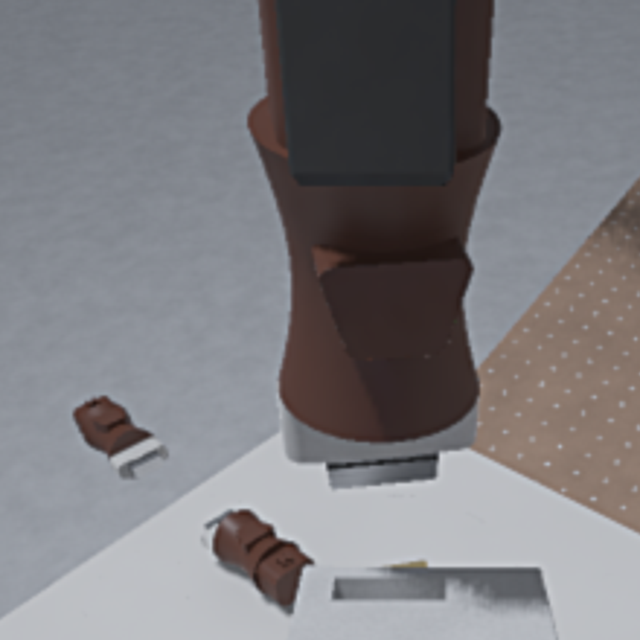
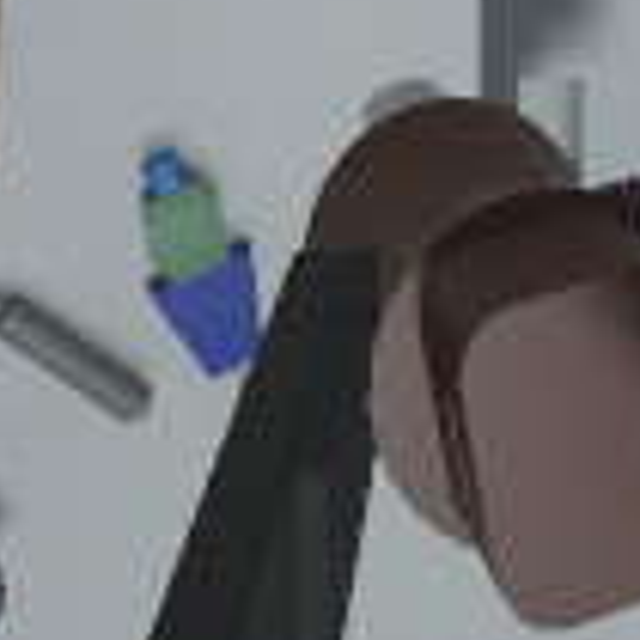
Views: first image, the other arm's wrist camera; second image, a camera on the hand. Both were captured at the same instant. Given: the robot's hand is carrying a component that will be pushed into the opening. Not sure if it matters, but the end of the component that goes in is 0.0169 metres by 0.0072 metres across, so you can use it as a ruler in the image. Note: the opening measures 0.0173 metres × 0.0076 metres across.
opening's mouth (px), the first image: [389, 589]
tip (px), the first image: [380, 471]
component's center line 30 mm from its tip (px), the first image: [377, 278]
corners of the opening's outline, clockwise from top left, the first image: [334, 577], [446, 577], [447, 601], [330, 601]
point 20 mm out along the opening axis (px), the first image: [386, 460]
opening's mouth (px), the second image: [549, 153]
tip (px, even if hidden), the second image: [415, 202]
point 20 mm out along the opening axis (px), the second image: [553, 209]
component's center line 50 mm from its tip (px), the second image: [555, 381]
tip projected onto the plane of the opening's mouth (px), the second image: [422, 167]
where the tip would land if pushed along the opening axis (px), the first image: [382, 547]
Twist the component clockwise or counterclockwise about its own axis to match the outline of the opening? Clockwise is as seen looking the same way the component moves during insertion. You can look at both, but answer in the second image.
clockwise
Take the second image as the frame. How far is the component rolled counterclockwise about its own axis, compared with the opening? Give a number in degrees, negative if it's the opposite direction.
+11
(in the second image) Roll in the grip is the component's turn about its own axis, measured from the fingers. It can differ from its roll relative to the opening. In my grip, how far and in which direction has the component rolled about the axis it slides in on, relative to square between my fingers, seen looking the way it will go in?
11° counterclockwise
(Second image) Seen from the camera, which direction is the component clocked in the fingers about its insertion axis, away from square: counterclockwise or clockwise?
counterclockwise
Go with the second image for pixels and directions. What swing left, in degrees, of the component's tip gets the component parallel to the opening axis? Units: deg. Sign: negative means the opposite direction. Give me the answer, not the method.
-16
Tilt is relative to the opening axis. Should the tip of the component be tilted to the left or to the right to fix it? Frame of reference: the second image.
The tip should be tilted to the right.
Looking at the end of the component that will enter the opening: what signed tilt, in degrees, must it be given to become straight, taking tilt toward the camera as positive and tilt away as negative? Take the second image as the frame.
2°
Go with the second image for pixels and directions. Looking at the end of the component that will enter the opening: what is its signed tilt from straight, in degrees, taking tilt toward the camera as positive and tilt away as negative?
-2°
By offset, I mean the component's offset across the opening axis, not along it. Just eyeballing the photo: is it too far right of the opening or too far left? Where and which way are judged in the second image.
It's too far left.
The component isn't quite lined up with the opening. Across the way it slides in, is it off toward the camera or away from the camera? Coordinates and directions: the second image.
away
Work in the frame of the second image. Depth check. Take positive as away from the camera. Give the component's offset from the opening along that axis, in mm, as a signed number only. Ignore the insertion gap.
+2.5
